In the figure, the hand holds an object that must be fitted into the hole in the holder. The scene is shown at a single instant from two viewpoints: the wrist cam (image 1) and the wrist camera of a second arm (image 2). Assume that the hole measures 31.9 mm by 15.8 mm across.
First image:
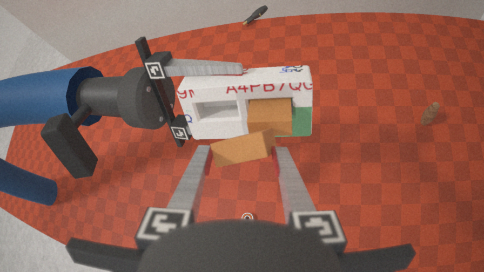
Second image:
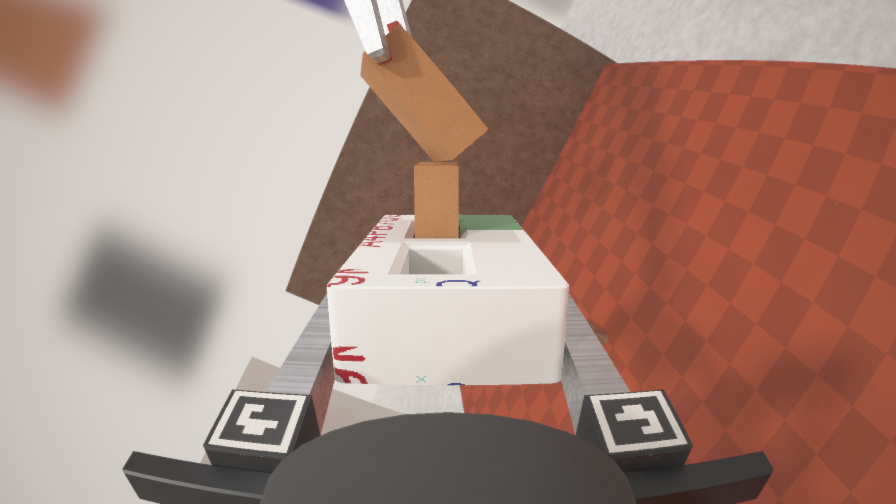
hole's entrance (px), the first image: (216, 111)
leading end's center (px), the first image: (253, 142)
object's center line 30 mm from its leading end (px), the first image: (242, 148)
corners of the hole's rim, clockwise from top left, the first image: (194, 104), (235, 101), (239, 118), (199, 120)
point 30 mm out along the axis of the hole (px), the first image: (208, 139)
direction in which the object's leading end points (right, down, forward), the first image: [0.26, -0.08, 0.96]
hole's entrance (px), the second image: (434, 255)
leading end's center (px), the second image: (459, 147)
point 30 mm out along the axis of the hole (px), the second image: (433, 137)
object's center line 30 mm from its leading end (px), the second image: (396, 73)
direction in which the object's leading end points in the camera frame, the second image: [0.63, 0.73, 0.25]
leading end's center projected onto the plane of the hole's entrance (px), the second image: (459, 234)
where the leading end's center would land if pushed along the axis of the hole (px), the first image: (256, 116)

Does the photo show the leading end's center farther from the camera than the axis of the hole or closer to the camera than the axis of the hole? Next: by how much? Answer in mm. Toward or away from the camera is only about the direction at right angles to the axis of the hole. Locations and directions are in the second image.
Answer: farther, 29.4 mm

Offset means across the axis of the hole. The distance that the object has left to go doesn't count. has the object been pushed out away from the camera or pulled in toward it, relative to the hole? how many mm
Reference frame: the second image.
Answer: pushed out away from the camera, 29.4 mm

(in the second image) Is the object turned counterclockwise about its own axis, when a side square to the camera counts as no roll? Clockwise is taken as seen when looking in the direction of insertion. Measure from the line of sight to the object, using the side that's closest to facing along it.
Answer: yes

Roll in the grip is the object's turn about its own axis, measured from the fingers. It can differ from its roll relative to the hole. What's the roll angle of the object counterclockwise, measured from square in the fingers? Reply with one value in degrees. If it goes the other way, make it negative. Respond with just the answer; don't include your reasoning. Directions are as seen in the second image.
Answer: 15.1

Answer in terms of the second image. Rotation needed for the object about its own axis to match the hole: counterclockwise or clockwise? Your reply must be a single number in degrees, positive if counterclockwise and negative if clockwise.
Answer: -13.0

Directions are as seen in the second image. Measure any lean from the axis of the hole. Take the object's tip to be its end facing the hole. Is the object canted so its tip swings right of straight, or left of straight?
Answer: Right

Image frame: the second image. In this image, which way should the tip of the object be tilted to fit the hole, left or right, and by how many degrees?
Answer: Left, 39.3 degrees

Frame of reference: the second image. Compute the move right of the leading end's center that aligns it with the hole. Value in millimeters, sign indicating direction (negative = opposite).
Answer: -7.0

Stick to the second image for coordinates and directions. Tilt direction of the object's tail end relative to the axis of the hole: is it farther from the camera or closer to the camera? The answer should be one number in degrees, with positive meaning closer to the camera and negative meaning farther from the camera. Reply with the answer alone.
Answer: 5.6

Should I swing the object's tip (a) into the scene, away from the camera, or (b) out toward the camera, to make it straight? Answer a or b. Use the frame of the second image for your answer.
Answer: b
